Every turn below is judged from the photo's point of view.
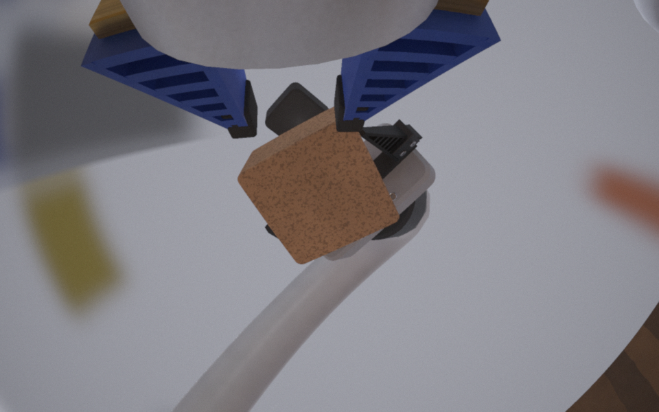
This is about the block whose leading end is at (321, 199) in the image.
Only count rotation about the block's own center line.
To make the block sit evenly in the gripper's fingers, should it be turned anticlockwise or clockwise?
anticlockwise

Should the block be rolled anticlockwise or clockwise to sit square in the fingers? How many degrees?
anticlockwise, 19°
